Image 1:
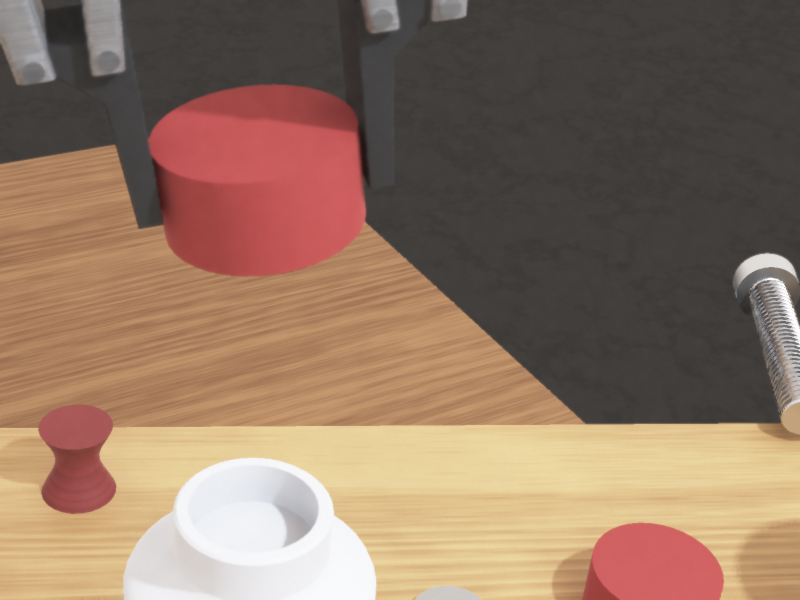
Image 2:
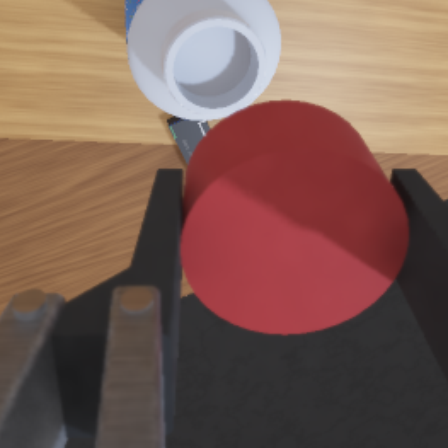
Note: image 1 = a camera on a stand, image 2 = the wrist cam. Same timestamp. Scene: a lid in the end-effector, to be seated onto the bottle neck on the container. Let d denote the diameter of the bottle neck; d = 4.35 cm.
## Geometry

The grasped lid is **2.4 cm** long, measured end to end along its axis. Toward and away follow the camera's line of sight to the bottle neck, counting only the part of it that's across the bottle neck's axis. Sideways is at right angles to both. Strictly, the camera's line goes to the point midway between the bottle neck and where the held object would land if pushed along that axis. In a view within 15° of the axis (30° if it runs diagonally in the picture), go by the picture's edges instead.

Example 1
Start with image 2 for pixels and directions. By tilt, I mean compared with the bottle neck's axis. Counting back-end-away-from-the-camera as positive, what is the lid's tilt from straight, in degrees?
-4.0 degrees
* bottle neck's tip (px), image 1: (254, 507)
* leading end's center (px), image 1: (265, 221)
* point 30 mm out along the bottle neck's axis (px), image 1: (257, 420)
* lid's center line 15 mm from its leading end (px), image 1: (258, 166)
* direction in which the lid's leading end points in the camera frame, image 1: [0.06, 0.82, 0.57]
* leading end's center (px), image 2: (279, 186)
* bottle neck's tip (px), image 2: (216, 69)
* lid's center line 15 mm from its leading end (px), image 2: (288, 222)
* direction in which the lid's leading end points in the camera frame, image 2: [-0.04, -0.39, 0.92]
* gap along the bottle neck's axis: 89.5 mm
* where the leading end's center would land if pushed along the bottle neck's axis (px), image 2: (216, 69)
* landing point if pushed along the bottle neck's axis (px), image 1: (254, 507)
